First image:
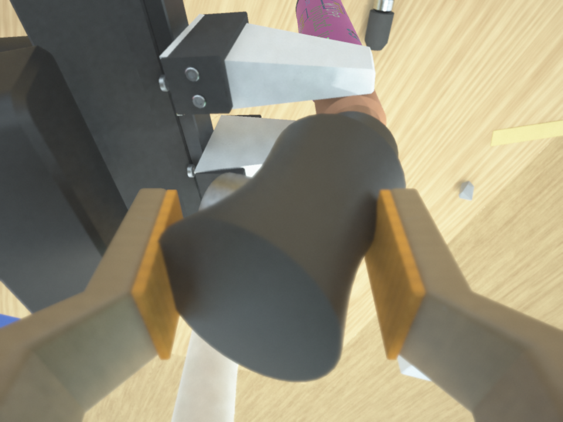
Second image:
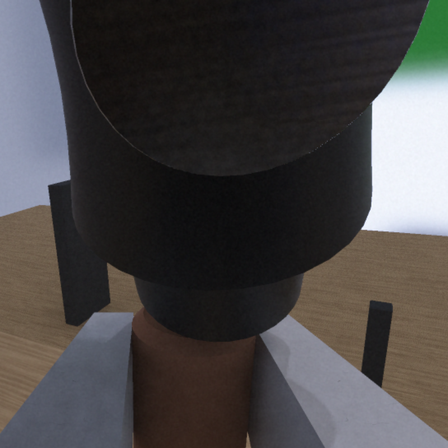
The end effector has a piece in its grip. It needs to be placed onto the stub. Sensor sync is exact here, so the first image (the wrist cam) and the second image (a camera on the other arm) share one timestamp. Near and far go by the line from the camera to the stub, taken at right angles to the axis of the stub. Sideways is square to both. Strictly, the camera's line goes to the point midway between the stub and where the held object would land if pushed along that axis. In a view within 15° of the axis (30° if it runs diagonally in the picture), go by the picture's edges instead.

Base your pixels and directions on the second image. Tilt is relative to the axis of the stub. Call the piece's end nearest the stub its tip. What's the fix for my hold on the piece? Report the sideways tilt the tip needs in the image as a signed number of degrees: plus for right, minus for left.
-4°
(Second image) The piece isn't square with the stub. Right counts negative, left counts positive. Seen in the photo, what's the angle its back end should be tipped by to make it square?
-4°
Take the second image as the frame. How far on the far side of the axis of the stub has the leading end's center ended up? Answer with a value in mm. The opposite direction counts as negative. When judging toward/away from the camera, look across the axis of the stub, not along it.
-0.3
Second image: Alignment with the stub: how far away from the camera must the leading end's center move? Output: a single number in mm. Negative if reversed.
0.3
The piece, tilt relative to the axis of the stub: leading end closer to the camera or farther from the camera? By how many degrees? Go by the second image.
Farther, 27 degrees
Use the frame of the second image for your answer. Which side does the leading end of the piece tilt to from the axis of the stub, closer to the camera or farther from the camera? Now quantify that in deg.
Farther, 27 degrees
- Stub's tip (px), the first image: (353, 130)
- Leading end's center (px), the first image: (354, 153)
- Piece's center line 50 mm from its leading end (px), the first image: (280, 252)
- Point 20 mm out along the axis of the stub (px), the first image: (364, 167)
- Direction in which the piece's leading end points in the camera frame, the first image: [0.45, -0.52, 0.73]
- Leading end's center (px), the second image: (216, 273)
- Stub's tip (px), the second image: (193, 312)
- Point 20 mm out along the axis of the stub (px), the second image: (197, 197)
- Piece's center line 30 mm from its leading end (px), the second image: (209, 98)
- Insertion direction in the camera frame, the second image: [0.00, 0.95, 0.30]
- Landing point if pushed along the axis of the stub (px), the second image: (214, 314)
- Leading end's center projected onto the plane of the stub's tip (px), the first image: (350, 139)
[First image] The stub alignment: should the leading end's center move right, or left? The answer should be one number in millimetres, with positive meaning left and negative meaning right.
-1.7
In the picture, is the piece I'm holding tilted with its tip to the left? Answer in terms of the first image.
No
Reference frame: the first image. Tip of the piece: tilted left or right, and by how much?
Right by 23°
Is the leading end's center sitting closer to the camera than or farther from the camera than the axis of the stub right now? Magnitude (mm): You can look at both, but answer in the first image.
Farther, 3.1 mm
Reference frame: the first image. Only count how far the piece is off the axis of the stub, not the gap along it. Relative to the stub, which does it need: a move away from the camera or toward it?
toward
